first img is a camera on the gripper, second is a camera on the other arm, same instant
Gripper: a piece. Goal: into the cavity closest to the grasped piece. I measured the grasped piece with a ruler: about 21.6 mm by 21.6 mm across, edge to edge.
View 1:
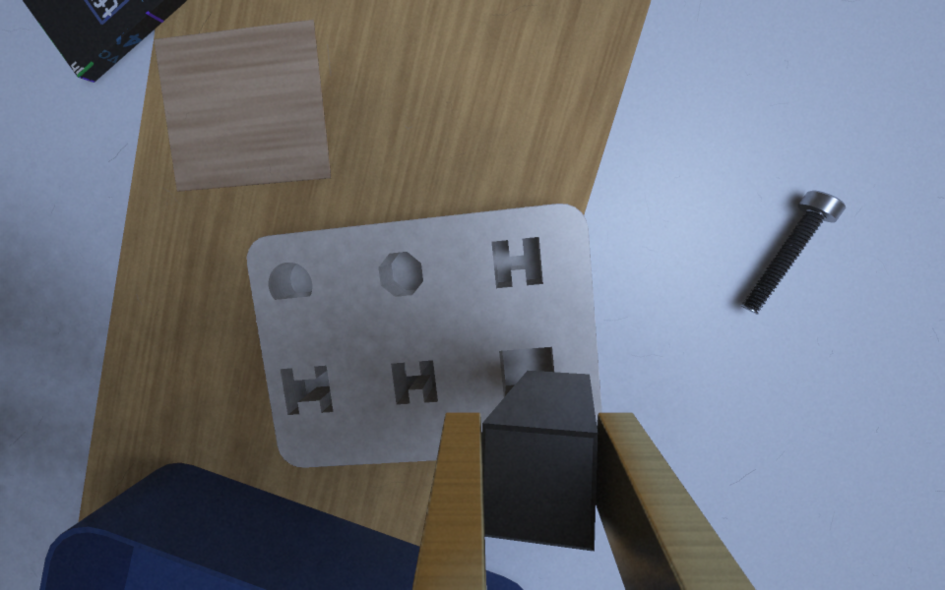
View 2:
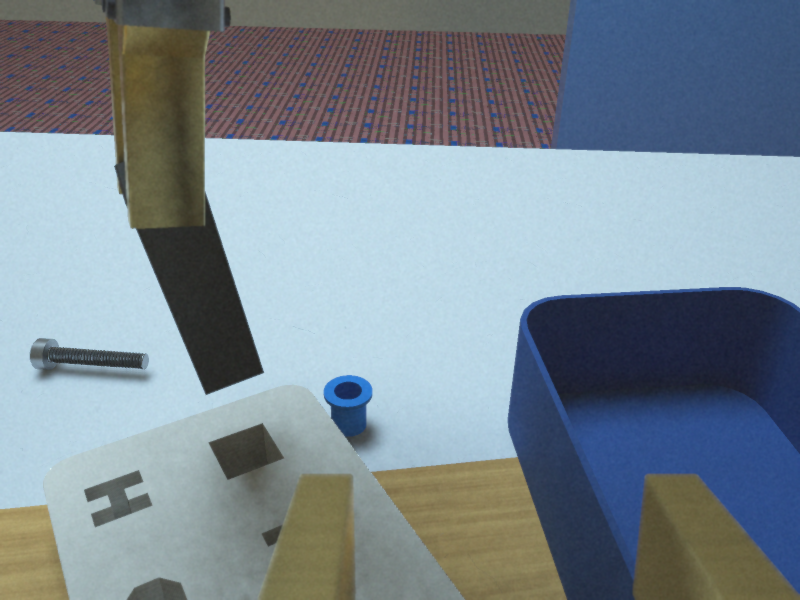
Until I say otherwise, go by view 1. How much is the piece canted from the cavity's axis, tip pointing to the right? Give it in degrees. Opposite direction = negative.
5

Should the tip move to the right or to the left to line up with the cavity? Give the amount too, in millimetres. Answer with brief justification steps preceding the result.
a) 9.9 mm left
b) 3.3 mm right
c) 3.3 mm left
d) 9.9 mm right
Tip at (557, 402), cavity at (527, 374)
Gap along the axis ≈ 33.9 mm
Pushed straight in, it lands at (551, 373)
Its miss has a component of 23.6 px to the right
Scale that way ≈ 2.39 px/mm
Offset = 23.6 / 2.39 = 9.9 mm
Answer: a

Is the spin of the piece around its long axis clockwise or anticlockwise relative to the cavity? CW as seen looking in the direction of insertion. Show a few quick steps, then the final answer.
Across its tip, its midline runs from (529, 400) to (586, 404)
Matched to the cavity, that would run from (529, 403) to (586, 401)
So it's rolled about 7° clockwise
Answer: clockwise

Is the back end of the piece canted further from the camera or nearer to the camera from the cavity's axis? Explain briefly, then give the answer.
If it were straight, the piece would be seen about 21° from end-on
It's seen about 11° from end-on
Its back end leans 21 - 11 = 10° nearer to the camera, so its tip points further from the camera
Answer: nearer
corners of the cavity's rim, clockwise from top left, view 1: (499, 350), (552, 346), (556, 397), (504, 401)
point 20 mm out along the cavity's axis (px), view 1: (528, 390)
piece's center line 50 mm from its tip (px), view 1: (548, 439)
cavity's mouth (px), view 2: (245, 450)
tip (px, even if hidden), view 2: (228, 365)
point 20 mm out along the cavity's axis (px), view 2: (240, 410)
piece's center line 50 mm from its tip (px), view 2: (189, 261)
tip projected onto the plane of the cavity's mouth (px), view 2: (238, 434)

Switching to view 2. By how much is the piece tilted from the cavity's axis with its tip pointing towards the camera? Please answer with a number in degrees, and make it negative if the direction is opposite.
-8

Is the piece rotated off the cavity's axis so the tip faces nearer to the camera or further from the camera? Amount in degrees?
further, 8°
